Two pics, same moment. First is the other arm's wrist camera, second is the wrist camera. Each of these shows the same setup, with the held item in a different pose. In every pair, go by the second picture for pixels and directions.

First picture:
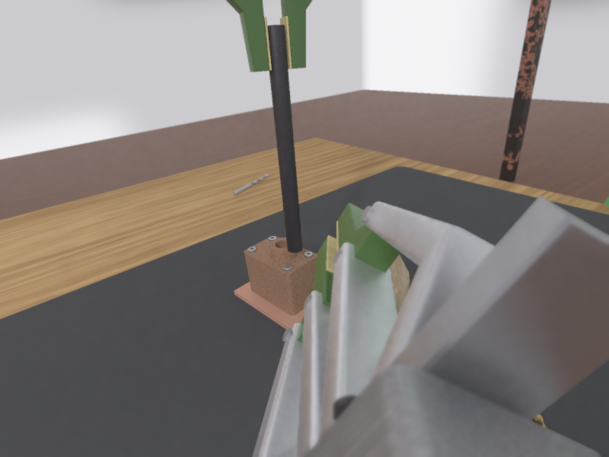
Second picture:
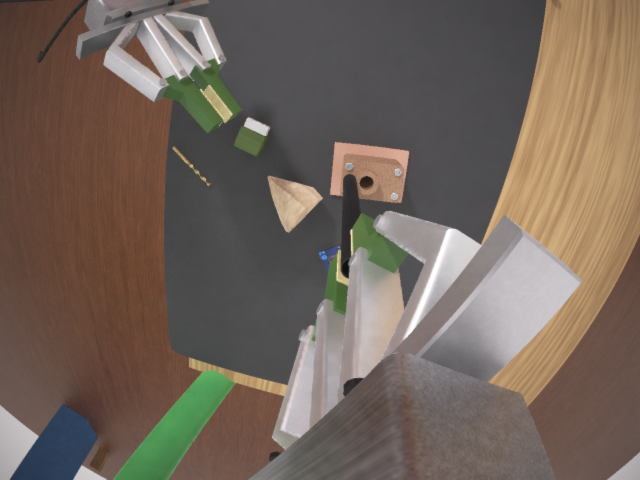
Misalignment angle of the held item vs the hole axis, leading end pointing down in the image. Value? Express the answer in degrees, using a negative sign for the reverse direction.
-2
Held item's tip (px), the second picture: (349, 180)
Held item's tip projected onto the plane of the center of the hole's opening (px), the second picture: (349, 180)
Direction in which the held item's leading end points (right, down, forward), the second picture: [0.08, -0.43, 0.90]
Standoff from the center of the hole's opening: 0.9 mm

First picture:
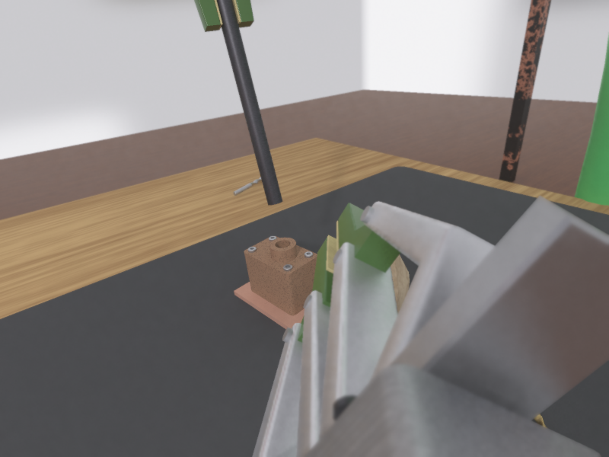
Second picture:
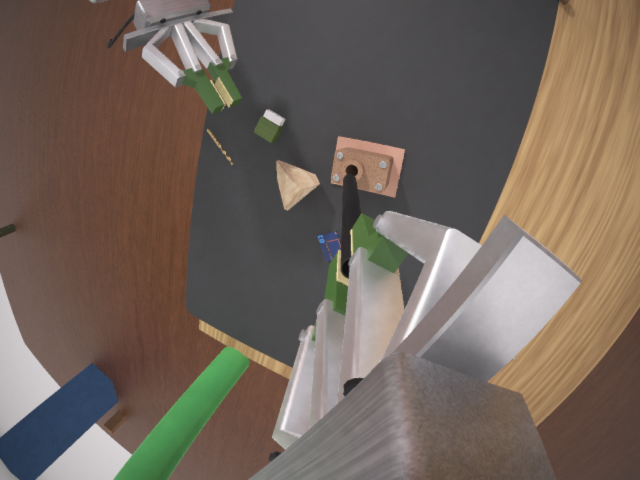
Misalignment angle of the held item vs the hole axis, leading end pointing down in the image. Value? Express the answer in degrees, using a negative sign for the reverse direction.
-5
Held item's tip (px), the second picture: (349, 180)
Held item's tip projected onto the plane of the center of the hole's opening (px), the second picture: (357, 175)
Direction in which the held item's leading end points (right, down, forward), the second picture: [0.08, -0.43, 0.90]
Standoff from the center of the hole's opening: 29.7 mm

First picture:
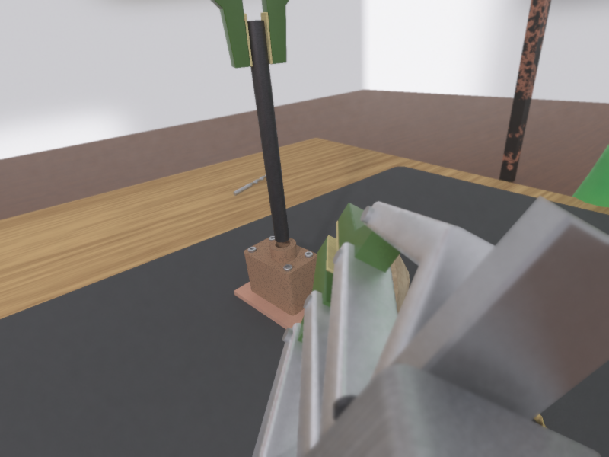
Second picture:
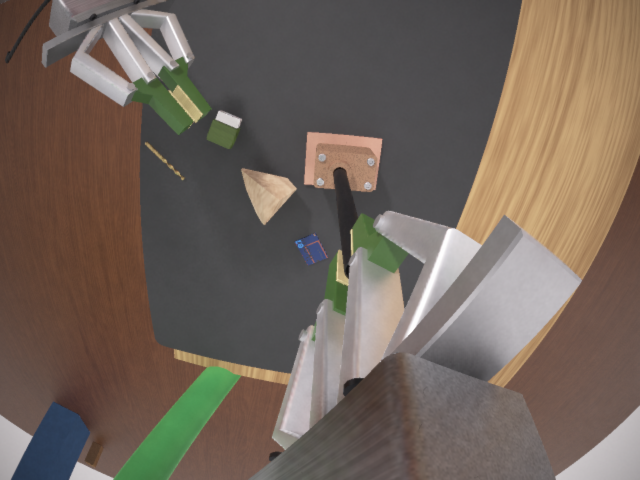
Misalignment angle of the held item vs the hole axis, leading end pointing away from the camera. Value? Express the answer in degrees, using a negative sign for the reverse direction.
0
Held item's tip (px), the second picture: (340, 175)
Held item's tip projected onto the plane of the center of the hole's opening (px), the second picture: (339, 174)
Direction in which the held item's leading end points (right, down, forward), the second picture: [0.01, -0.46, 0.89]
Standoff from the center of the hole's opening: 4.1 mm

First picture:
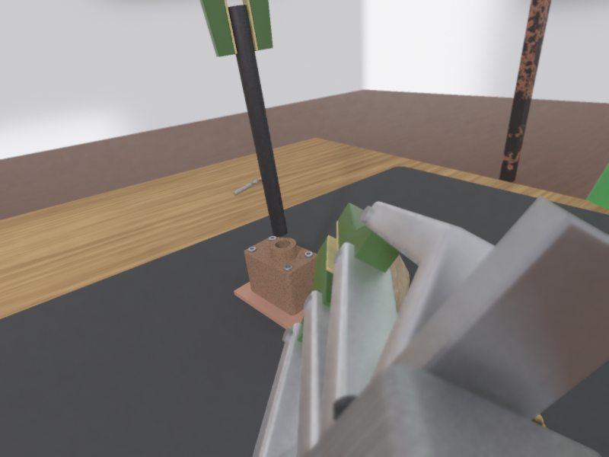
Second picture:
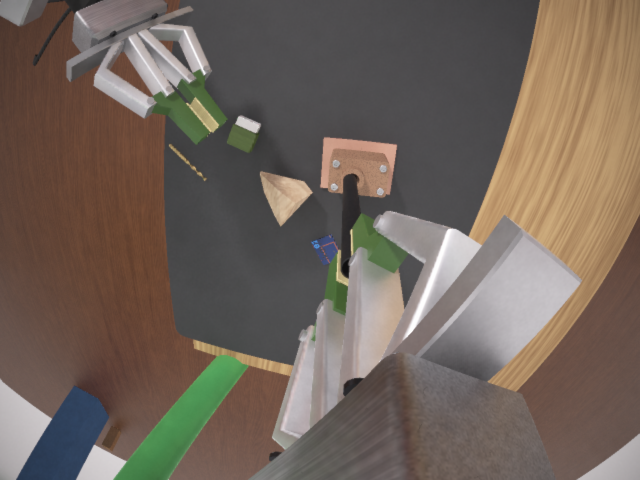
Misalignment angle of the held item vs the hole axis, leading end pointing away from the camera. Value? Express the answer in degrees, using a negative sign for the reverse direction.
3
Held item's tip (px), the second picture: (349, 180)
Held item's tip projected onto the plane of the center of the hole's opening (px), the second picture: (349, 176)
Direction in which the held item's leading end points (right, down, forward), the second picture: [0.08, -0.43, 0.90]
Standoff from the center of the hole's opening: 11.1 mm
